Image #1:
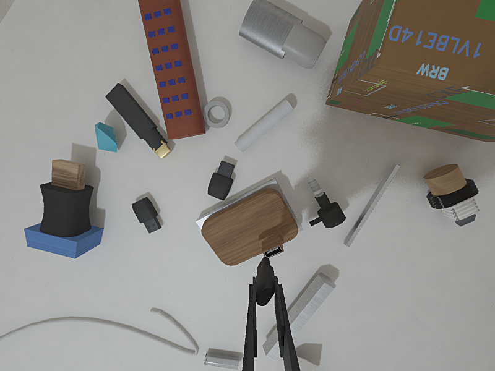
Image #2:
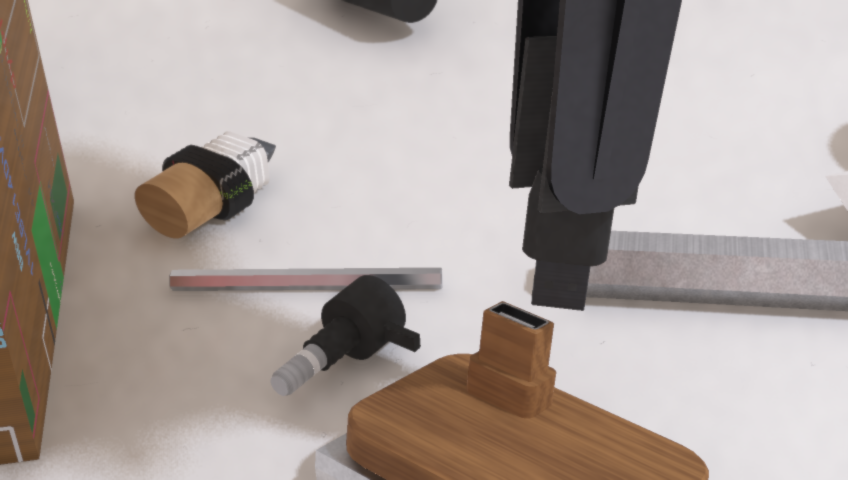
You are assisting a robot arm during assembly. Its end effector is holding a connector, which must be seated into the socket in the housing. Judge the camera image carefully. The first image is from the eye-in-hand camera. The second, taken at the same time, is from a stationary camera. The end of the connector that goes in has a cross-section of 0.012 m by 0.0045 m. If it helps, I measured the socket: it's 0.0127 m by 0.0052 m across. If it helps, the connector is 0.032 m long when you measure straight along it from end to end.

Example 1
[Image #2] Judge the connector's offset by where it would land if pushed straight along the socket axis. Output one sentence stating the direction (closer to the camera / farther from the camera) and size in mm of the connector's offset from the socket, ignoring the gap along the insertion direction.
The connector is 4.3 mm closer to the camera.

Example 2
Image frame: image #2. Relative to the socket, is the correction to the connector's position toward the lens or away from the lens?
Away from the lens

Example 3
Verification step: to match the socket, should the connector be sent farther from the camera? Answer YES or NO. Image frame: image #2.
YES

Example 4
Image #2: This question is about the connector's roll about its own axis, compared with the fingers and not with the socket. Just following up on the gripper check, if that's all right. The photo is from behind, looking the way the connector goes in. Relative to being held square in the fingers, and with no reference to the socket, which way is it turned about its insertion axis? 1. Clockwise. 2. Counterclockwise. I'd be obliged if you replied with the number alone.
1

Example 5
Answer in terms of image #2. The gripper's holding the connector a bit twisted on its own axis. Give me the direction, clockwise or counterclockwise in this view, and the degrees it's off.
Clockwise, 28°

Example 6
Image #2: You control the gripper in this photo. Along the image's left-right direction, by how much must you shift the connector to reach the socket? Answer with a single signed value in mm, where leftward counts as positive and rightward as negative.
+8.4 mm

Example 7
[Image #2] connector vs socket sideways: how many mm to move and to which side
8.4 mm, left

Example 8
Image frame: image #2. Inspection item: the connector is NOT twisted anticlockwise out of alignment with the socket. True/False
False

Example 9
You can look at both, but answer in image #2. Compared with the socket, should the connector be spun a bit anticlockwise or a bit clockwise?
clockwise
